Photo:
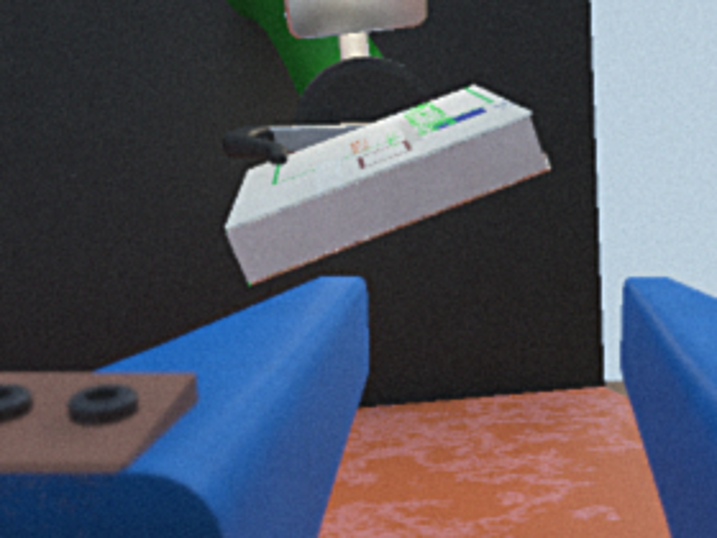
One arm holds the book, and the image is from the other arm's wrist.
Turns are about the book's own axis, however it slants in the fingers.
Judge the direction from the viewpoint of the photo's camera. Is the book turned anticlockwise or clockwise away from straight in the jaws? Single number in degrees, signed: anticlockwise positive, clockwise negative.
19.0
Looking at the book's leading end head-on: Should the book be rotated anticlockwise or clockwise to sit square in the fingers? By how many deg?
Clockwise, 19.0 deg
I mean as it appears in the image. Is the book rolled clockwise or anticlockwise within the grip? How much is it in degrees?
Anticlockwise, 19.0 deg
